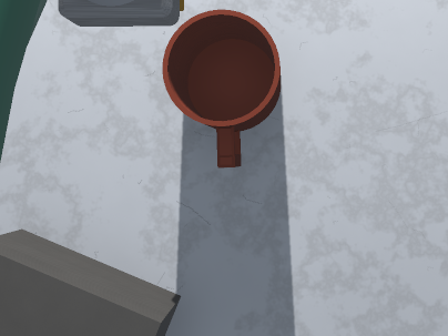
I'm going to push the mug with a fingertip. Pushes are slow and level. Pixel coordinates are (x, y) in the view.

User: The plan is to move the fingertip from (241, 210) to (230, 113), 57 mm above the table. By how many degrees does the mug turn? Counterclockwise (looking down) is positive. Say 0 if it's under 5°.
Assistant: 0
